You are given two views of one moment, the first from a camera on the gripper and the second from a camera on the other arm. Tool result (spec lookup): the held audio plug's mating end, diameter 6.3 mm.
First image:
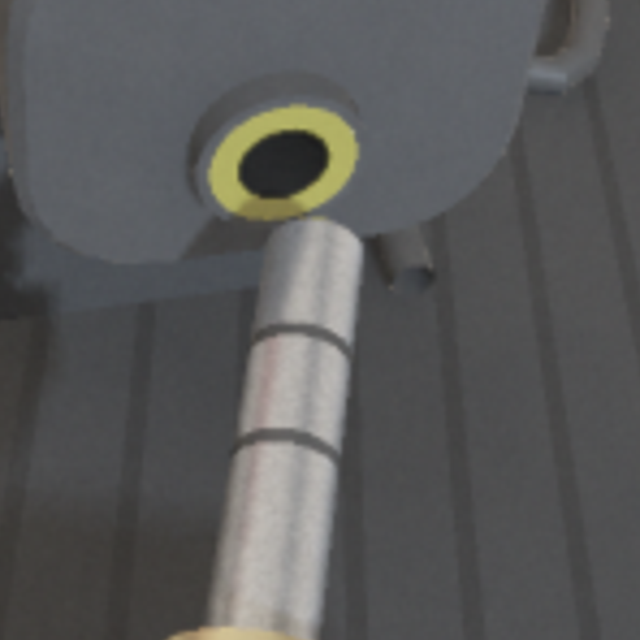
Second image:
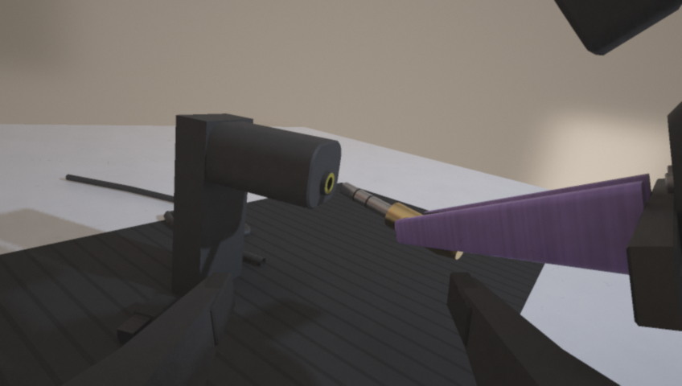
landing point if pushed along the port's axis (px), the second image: [330, 184]
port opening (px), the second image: [329, 183]
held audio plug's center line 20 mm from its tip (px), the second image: [375, 204]
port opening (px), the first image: [283, 164]
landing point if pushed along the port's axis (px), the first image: [290, 169]
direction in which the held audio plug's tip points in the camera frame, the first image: [0.10, -0.75, 0.65]
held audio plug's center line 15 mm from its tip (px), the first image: [289, 434]
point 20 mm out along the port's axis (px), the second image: [369, 192]
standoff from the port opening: 6.8 mm
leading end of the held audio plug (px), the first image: [316, 239]
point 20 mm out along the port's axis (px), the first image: [365, 388]

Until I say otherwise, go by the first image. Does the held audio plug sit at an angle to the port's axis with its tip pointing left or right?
right

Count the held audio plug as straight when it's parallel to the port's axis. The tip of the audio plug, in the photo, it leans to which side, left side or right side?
right

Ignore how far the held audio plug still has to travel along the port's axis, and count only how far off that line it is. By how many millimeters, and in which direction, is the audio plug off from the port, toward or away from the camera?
0.7 mm away from the camera

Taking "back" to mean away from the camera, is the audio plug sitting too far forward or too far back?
too far back
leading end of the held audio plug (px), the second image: [343, 187]
